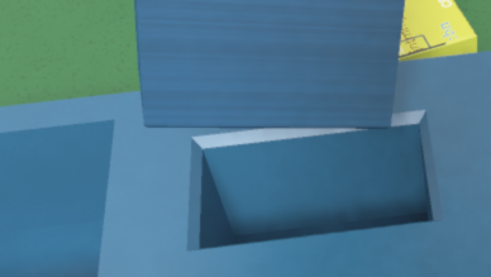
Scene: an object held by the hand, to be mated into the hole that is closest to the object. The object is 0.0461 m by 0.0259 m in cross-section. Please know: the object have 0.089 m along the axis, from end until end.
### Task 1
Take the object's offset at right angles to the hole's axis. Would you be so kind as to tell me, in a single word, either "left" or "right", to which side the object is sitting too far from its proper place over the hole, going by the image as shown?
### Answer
left
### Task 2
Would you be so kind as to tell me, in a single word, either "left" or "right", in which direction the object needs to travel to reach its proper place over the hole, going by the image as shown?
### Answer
right
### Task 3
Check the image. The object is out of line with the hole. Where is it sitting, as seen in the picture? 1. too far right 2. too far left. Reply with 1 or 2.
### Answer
2
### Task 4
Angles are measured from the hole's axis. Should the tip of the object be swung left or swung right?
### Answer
It should be swung right.
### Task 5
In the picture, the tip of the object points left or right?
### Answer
left
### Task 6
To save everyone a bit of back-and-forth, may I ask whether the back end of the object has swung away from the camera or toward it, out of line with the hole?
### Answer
Away
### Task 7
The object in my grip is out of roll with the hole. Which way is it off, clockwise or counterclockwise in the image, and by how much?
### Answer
Counterclockwise, by 9°.
